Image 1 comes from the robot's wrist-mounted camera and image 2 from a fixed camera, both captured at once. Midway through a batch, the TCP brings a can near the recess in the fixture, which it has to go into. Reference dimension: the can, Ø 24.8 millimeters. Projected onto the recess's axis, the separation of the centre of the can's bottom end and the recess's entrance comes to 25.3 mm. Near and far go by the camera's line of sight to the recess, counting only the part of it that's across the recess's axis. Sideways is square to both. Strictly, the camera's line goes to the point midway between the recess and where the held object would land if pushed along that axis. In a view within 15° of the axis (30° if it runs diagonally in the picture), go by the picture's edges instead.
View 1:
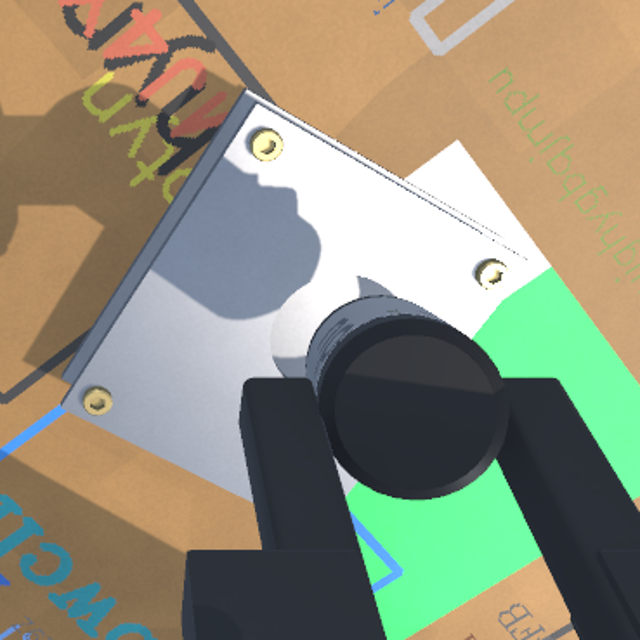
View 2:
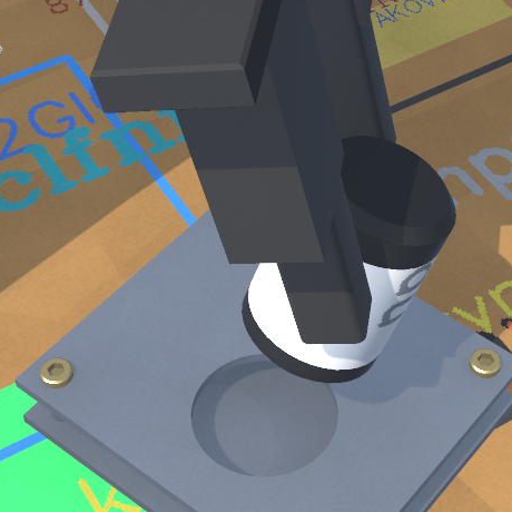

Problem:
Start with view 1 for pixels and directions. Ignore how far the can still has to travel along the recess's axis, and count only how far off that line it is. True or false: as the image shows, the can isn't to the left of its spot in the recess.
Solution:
True

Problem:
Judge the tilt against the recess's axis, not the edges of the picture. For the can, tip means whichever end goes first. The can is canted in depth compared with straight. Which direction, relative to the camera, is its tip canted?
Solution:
Away from the camera

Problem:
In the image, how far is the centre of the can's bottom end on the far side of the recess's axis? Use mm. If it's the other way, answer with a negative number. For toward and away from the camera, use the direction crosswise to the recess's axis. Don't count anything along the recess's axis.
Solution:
-6.3

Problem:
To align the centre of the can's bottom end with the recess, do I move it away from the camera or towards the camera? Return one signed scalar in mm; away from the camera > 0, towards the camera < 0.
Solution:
6.3
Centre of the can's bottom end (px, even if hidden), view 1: (379,366)
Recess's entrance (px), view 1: (338,337)
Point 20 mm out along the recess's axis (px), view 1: (366,388)
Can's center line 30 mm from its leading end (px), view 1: (407,403)
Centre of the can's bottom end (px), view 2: (306,334)
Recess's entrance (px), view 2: (264,413)
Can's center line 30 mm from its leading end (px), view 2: (373,209)
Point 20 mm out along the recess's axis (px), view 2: (263,347)
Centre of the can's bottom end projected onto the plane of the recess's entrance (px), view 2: (304,418)
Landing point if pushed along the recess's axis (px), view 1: (341,303)

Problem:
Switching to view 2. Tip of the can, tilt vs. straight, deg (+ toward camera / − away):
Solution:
7°
